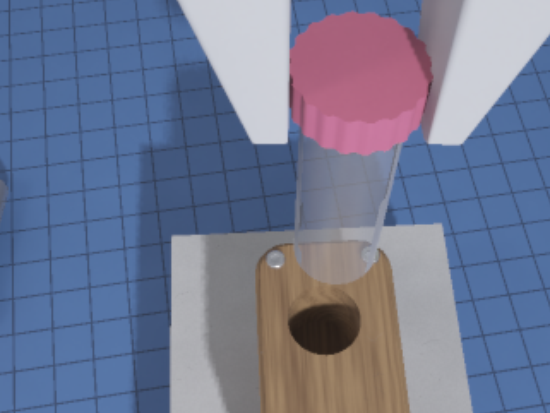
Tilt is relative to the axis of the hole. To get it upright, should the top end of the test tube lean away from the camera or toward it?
toward
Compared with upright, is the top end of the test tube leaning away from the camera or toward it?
away
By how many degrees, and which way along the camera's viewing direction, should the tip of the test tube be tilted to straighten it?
3° away from the camera
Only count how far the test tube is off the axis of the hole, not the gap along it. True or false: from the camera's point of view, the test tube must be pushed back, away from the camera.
False
